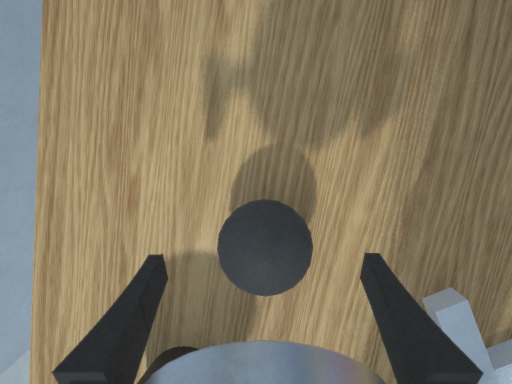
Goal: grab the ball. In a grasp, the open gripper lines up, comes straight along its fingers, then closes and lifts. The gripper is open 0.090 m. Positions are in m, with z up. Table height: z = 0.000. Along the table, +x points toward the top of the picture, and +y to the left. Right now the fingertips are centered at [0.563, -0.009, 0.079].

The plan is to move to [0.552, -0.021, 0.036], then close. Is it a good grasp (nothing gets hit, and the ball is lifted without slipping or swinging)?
Yes

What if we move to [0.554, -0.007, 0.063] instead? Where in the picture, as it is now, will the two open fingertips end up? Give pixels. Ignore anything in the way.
[171, 271] and [347, 270]

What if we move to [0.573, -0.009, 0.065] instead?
[172, 237] and [354, 235]

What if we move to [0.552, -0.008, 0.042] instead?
[183, 259] and [337, 258]

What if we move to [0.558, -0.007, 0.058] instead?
[172, 260] and [344, 259]

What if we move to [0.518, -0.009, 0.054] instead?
[182, 325] and [343, 324]

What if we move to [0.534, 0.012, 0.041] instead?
[151, 286] and [302, 285]

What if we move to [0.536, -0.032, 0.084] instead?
[213, 328] and [412, 327]

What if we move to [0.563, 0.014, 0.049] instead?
[140, 244] and [301, 243]
